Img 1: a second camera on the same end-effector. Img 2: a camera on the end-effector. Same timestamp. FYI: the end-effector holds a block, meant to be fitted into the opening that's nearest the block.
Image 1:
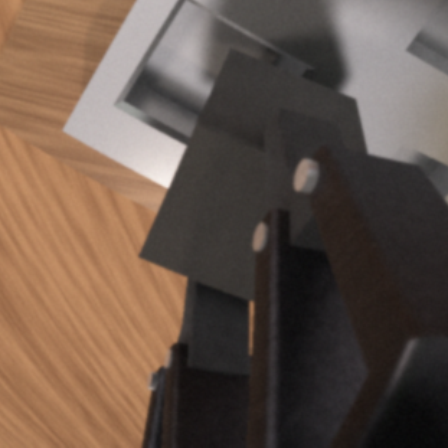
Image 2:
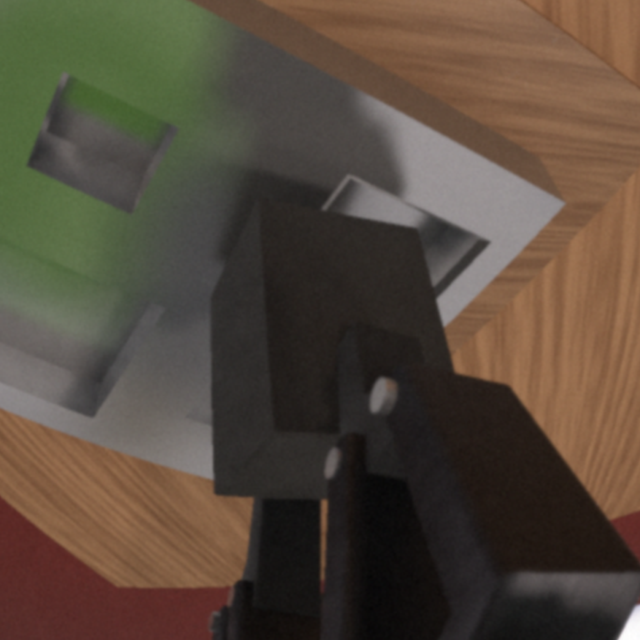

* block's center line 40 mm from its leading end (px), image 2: [328, 421]
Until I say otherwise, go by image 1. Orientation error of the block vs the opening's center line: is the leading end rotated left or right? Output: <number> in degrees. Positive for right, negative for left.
4
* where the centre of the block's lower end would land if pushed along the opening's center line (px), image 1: [267, 117]
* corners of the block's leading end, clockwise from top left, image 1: [232, 50], [352, 99], [299, 200], [186, 155]
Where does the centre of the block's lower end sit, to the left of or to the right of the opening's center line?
right
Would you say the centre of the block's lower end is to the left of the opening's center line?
no
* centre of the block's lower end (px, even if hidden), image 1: [267, 129]
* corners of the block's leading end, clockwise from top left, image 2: [260, 197], [412, 226], [347, 311], [213, 292]
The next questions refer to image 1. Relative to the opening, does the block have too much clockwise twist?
No.
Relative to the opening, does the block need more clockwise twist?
Yes.
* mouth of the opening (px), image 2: [373, 269]
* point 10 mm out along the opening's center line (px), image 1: [207, 108]
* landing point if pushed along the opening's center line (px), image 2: [308, 244]
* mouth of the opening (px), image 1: [211, 90]
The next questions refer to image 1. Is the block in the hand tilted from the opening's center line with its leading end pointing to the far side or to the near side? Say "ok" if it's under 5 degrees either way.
far side
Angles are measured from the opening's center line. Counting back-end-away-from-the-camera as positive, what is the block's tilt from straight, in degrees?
-10 degrees
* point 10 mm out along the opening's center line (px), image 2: [378, 297]
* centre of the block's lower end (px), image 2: [309, 262]
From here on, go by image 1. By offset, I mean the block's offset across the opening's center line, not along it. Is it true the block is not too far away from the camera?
No
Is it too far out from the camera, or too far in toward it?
Too far out from the camera, 7.6 mm.
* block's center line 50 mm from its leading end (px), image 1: [251, 227]
